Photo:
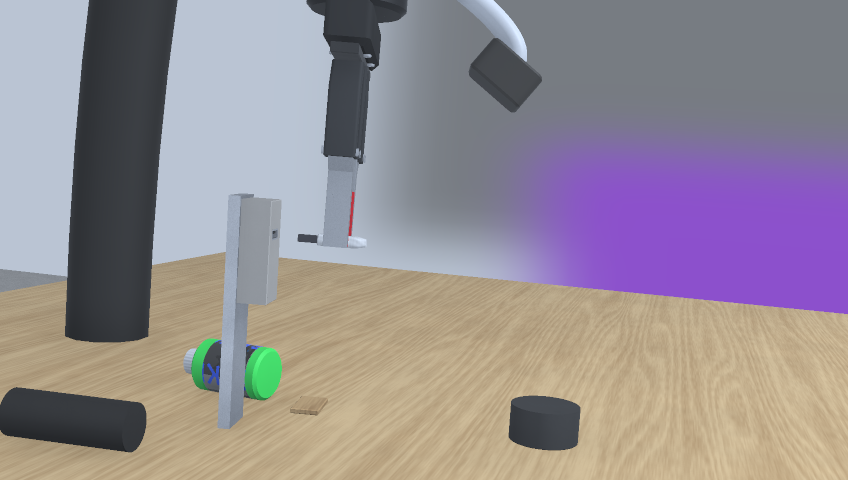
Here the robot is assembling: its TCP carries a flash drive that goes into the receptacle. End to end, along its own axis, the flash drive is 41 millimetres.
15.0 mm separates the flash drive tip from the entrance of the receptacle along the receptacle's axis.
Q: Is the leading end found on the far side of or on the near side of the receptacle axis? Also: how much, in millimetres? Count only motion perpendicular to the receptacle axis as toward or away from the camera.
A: Unclear from this view: probably between 6.0 mm to the near side and 4.0 mm to the far side. A closer look or another angle would help.

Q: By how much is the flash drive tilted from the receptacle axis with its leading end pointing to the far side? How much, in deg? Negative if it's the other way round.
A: -5

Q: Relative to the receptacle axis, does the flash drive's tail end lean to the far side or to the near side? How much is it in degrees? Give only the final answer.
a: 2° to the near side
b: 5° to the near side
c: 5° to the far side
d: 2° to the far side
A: c

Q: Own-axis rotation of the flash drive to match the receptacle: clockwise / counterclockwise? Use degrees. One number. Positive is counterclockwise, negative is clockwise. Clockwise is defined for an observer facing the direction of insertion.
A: 4
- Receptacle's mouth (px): [274, 234]
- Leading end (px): [299, 237]
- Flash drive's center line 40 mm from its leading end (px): [364, 243]
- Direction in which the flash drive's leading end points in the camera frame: [-1.00, -0.08, 0.00]
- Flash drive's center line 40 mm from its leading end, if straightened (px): [364, 242]
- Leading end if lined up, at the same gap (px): [299, 236]
